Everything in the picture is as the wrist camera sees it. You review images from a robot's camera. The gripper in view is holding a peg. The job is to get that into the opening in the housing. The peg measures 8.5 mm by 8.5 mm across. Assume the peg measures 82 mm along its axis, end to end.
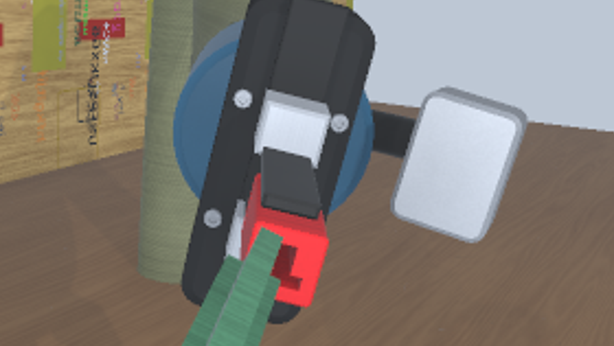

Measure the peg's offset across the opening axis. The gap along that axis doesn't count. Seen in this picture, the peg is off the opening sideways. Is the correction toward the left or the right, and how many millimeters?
Toward the right, 3.8 mm
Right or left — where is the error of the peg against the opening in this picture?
Left
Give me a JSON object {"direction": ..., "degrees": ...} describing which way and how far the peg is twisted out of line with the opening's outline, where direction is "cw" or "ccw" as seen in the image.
{"direction": "cw", "degrees": 11}
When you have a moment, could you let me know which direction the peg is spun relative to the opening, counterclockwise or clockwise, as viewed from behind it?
Clockwise
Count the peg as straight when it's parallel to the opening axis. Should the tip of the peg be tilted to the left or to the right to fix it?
The tip should be tilted to the left.
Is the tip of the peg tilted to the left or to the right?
The tip is tilted to the right.
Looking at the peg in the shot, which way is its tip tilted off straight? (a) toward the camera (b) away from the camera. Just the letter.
a
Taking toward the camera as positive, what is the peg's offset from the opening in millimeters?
20.2 mm
